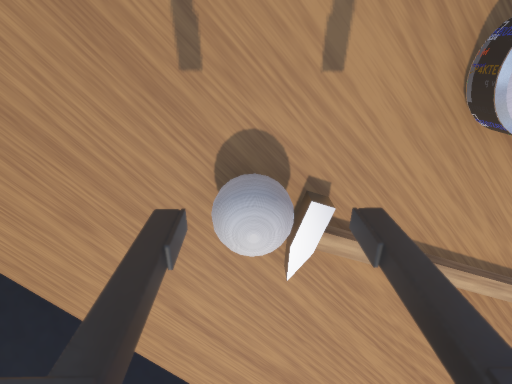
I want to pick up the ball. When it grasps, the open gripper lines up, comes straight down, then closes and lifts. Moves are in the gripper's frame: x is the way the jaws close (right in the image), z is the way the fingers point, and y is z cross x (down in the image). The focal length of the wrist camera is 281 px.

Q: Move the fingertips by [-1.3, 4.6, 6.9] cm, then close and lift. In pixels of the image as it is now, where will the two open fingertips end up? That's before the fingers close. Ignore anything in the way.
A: [193, 225] and [297, 224]

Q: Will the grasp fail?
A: No

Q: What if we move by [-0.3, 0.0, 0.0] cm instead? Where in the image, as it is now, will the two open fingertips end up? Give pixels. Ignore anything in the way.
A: [180, 218] and [344, 217]

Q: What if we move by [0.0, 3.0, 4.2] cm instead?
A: [203, 225] and [323, 224]

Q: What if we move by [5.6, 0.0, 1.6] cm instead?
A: [295, 203] and [441, 202]
